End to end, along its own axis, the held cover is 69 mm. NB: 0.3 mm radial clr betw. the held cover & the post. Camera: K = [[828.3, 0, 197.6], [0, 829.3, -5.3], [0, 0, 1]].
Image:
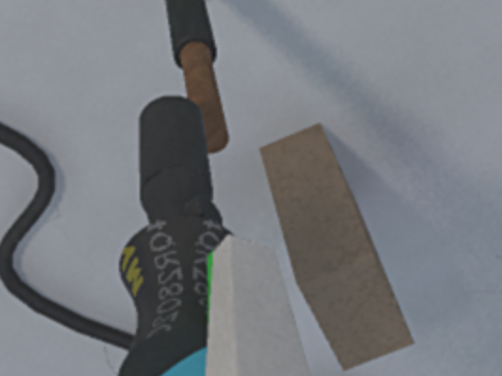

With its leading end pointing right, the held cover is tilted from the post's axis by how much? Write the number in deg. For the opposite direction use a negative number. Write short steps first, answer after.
Leading end at [171, 121]
50 mm back along its center line: [186, 324]
If it were straight, that would be at [196, 325]
The difference has a component of 9.3 px left
At about 7.1 px/mm, that's 9.3 / 7.1 = 1.3 mm
Its tail end leans asin(1.3 / 50) = 1° that way, so its leading end points right
Answer: 1

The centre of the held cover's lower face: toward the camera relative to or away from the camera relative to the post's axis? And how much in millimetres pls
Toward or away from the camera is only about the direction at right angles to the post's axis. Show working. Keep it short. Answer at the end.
Leading end at [171, 121], post at [211, 139]
Gap along the axis ≈ 2.8 mm
Pushed straight on, it lands at [170, 113]
Its miss has a component of 32.4 px toward the camera
Scale that way ≈ 4.12 px/mm
Offset = 32.4 / 4.12 = 7.9 mm
Answer: toward, 7.9 mm

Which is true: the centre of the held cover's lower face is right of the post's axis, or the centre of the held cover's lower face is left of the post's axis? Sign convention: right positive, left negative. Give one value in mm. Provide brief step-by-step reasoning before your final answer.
Leading end at [171, 121], post at [211, 139]
Gap along the axis ≈ 2.8 mm
Pushed straight on, it lands at [170, 113]
Its miss has a component of 37.1 px left
Scale that way ≈ 4.99 px/mm
Offset = 37.1 / 4.99 = 7.4 mm
Answer: -7.4

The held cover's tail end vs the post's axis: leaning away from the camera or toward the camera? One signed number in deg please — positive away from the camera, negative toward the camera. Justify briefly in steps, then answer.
If it were straight, the held cover would be seen about 35° from end-on
It's seen about 34° from end-on
Its tail end leans 35 - 34 = 1° toward the camera, so its leading end points away from the camera
Answer: -1
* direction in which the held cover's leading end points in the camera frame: [-0.07, -0.43, 0.90]
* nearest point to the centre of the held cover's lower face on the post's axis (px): [213, 147]
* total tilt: 2 degrees
